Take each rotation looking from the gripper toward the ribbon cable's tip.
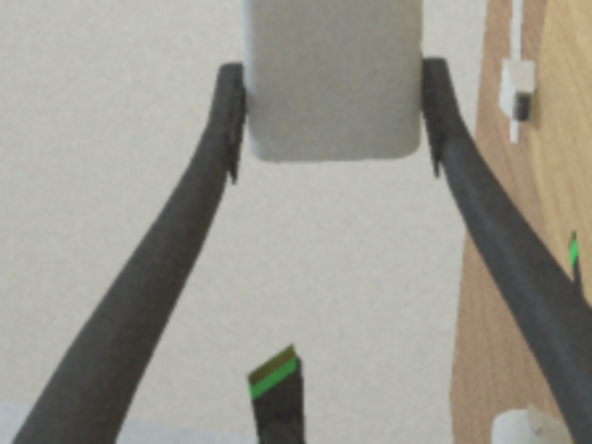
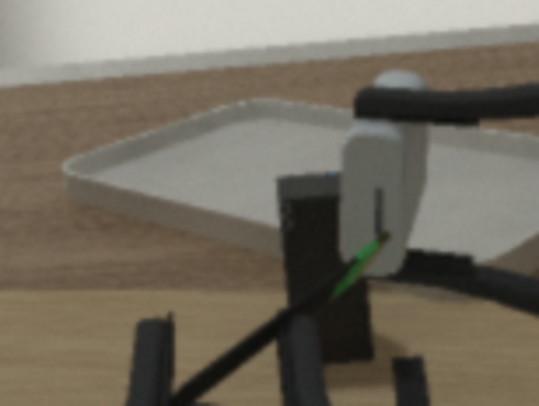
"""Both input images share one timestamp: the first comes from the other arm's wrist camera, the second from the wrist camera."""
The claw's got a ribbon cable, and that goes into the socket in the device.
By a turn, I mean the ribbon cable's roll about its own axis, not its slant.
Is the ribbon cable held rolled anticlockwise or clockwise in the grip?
clockwise
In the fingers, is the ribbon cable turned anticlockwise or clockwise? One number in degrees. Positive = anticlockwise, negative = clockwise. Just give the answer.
-32
